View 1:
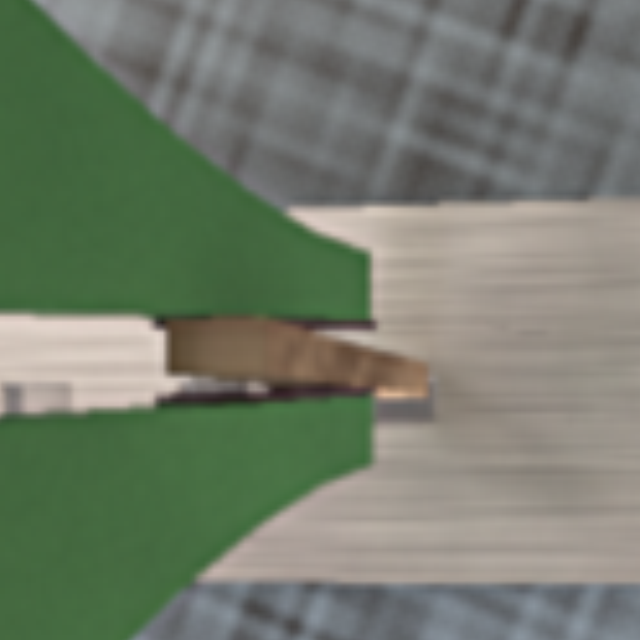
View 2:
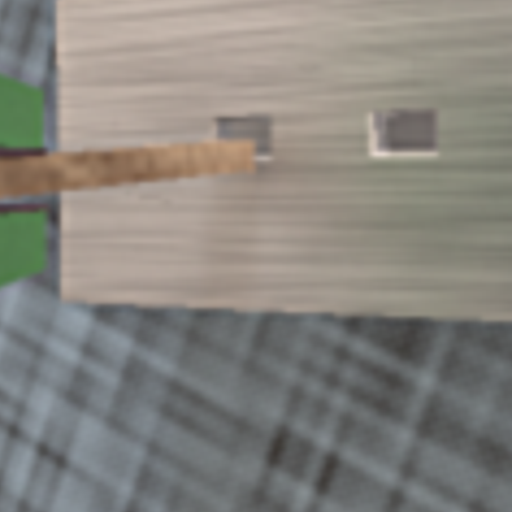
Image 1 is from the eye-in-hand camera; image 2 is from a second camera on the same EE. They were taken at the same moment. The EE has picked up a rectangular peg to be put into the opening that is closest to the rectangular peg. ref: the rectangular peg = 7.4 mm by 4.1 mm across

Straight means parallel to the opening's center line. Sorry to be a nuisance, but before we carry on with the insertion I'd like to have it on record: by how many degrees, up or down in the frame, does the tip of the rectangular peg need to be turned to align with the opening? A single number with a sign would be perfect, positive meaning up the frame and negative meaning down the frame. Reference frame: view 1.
+3°

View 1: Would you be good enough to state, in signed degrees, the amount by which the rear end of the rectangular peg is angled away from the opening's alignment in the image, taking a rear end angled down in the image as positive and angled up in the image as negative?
-3°

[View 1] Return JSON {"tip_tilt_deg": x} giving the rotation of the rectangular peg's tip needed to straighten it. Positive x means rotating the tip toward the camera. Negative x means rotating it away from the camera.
{"tip_tilt_deg": 5}

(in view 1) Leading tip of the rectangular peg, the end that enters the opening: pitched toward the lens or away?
Away

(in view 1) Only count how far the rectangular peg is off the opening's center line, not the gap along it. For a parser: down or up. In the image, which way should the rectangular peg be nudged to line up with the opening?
down
